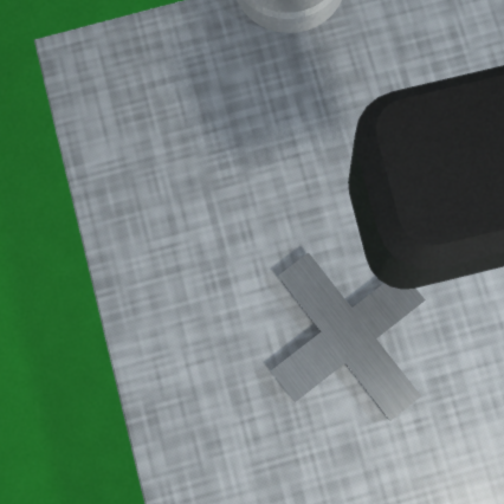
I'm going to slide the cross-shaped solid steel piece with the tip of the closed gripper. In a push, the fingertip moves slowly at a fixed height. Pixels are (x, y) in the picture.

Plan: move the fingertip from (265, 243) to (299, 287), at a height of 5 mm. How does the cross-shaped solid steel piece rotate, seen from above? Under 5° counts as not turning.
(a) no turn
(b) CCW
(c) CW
a
